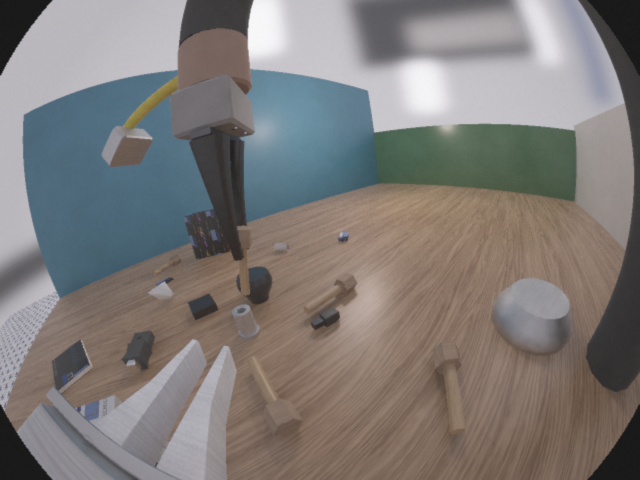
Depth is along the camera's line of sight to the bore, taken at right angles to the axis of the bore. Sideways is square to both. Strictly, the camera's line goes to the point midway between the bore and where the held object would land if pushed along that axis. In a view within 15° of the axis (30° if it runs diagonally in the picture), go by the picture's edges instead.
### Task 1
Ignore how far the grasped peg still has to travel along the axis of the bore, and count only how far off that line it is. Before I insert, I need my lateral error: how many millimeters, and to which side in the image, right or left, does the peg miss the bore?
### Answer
11 mm, right
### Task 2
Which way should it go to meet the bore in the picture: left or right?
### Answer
Left
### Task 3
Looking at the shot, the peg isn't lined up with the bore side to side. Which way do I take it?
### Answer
Left
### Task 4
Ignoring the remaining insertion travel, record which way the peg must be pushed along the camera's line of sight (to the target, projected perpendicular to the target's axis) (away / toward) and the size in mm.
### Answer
Toward, 28 mm
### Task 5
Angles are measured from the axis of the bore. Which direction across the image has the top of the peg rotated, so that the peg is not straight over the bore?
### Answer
Right
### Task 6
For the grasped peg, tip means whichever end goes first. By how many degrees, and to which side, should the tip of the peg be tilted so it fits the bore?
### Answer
11° to the right
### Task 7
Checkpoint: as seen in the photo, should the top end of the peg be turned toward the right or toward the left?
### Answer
left
